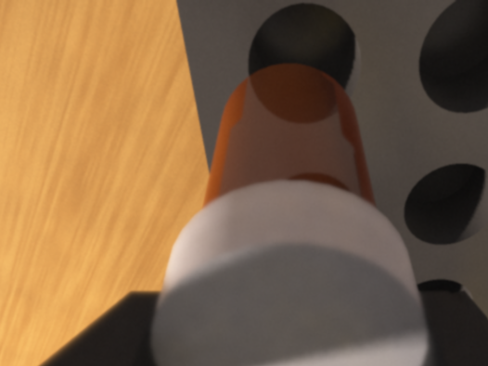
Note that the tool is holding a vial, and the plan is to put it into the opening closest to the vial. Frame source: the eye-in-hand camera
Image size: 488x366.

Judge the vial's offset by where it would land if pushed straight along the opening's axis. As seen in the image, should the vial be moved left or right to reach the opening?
Right
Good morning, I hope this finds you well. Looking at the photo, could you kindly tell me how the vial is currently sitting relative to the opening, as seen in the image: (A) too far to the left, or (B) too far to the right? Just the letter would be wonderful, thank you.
A
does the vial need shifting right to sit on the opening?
yes
